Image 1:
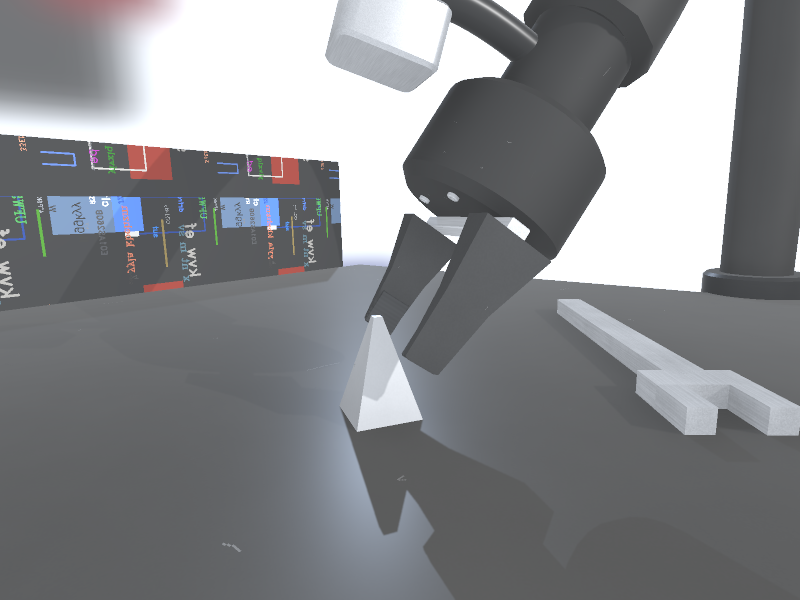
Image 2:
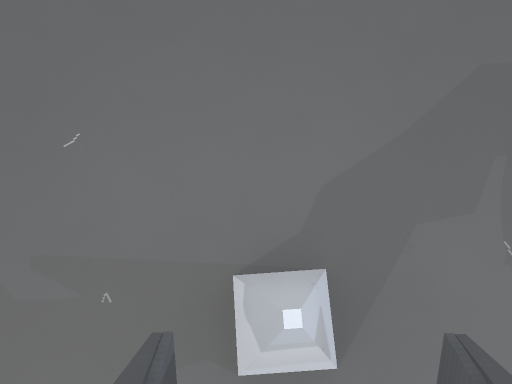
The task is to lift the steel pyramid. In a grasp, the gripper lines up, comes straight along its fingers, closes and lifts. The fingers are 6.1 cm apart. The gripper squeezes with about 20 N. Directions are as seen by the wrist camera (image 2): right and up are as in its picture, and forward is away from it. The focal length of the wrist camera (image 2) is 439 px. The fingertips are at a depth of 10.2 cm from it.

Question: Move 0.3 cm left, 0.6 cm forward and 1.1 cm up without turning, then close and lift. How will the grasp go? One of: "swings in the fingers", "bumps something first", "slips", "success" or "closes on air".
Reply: success
